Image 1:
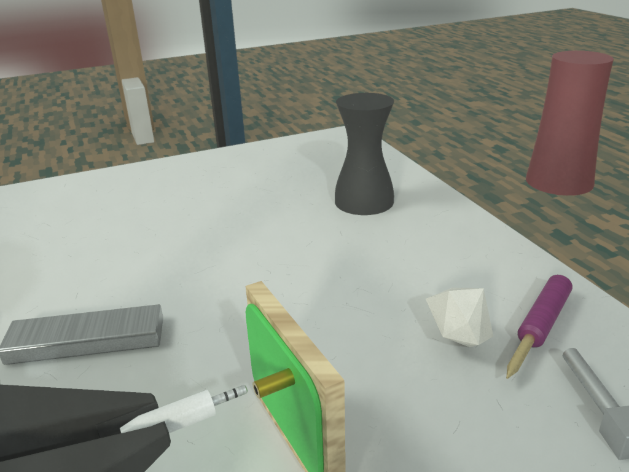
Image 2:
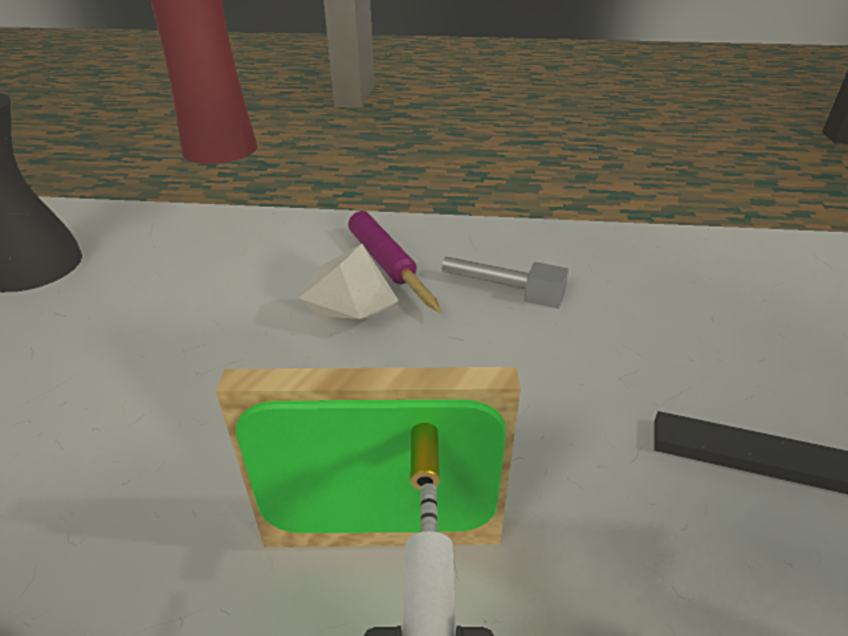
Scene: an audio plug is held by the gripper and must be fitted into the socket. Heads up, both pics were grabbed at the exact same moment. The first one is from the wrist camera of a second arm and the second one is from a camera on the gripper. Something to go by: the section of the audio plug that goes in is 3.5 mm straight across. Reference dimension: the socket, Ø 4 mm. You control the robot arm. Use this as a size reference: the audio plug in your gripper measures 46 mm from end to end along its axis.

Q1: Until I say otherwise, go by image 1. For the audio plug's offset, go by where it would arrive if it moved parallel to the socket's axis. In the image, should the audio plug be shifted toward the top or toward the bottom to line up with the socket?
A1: Toward the bottom
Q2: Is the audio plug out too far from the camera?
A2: No
